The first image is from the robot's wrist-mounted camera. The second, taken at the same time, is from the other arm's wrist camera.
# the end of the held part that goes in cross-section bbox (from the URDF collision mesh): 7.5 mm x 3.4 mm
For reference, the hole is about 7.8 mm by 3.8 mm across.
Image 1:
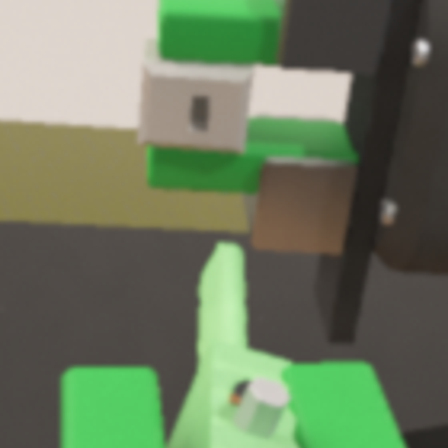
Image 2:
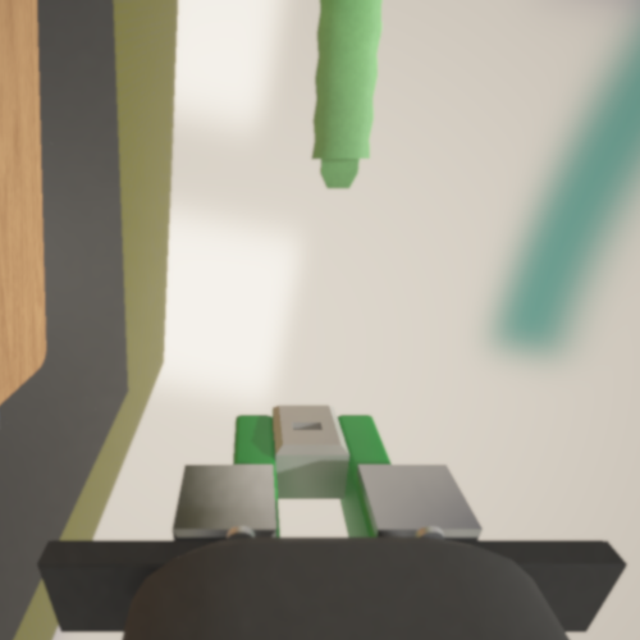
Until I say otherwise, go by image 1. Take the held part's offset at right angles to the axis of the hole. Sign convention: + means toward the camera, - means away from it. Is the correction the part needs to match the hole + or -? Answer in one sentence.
The correction is -.

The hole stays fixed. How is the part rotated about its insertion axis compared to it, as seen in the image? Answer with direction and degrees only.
clockwise 13 degrees

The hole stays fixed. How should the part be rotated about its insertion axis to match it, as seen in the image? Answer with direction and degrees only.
counterclockwise 13 degrees

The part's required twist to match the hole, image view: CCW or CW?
CCW

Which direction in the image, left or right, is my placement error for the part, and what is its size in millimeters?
Right, 3.5 mm

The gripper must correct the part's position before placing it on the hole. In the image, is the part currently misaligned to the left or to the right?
To the right
